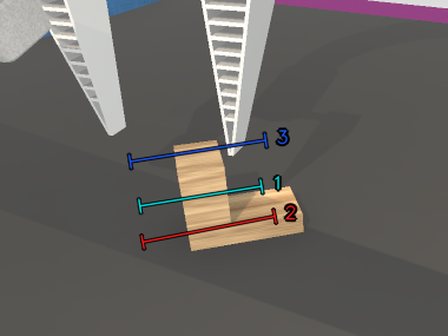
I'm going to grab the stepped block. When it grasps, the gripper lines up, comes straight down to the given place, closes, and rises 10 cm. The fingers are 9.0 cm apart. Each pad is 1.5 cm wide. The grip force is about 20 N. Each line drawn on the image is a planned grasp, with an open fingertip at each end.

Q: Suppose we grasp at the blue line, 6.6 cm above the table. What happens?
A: The fingers miss it, and close on air.
